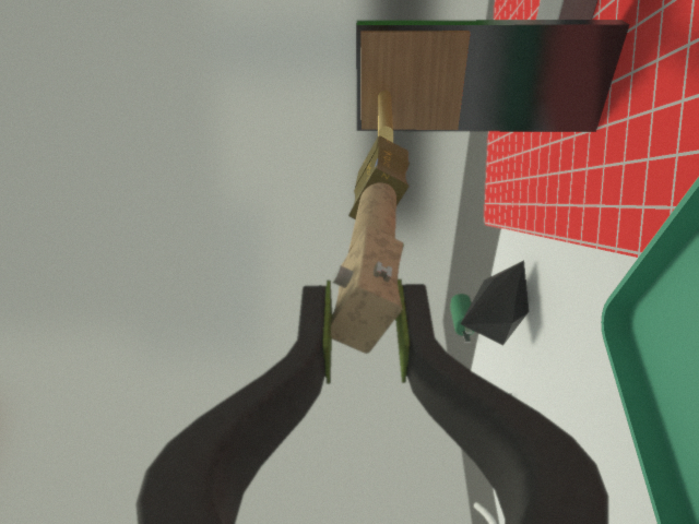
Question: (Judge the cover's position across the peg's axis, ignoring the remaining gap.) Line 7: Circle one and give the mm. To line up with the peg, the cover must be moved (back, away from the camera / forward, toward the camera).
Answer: Back, away from the camera, 3 mm
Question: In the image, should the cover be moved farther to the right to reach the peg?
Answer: Yes
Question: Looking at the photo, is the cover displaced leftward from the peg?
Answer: Yes
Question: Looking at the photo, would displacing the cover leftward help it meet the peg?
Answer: No
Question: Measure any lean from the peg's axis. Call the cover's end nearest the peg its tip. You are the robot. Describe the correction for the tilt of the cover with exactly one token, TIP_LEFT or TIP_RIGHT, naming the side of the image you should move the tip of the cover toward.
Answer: TIP_LEFT
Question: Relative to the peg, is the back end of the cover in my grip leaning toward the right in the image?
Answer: No
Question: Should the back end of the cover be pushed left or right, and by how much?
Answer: Right, 3°
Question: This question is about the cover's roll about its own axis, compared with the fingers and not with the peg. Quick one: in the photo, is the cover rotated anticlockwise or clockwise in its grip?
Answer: It's rotated clockwise in its grip.
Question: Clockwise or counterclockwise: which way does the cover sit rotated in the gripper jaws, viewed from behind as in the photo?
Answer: Clockwise
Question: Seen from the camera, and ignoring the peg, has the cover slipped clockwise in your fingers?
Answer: Yes
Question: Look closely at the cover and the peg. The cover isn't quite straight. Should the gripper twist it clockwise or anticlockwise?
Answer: anticlockwise
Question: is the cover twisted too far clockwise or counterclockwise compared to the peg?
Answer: clockwise
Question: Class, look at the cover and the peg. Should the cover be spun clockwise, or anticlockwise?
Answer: anticlockwise
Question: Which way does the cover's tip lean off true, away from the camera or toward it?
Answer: Away
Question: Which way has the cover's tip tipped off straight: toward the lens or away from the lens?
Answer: Away from the lens, by 3°.
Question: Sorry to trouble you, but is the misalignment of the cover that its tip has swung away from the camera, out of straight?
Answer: Yes
